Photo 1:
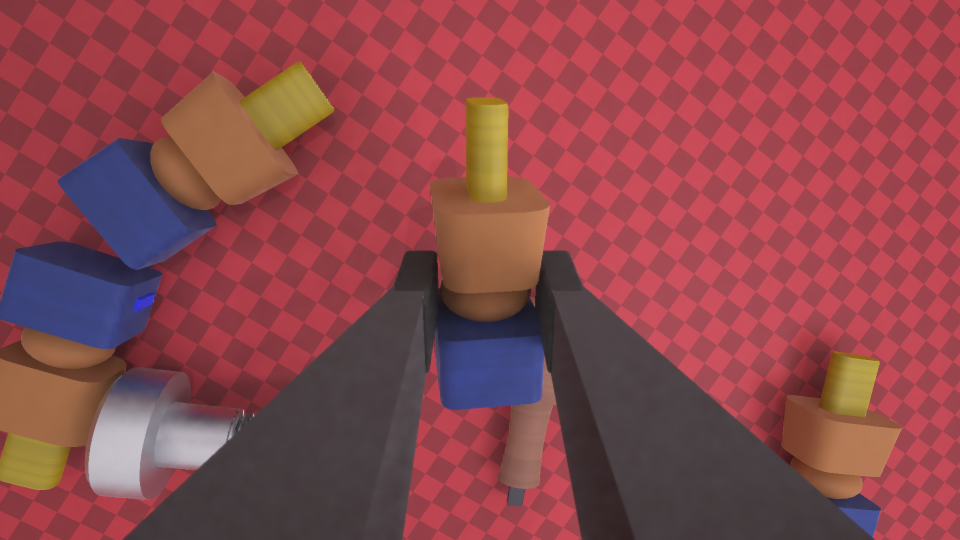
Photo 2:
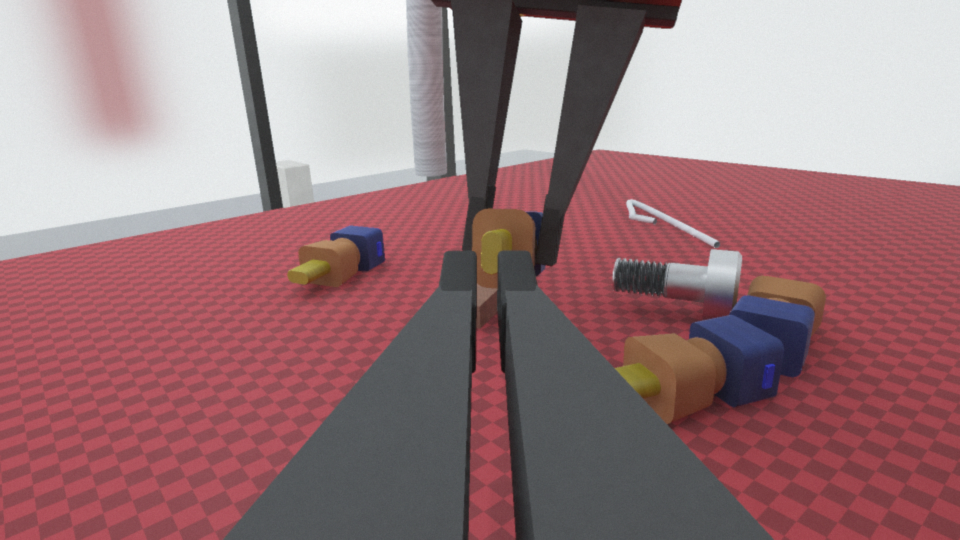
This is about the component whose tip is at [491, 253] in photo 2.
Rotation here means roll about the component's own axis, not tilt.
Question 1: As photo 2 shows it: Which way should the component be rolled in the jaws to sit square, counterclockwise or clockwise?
clockwise
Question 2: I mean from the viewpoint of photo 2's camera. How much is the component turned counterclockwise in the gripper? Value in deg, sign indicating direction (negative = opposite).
+7.9
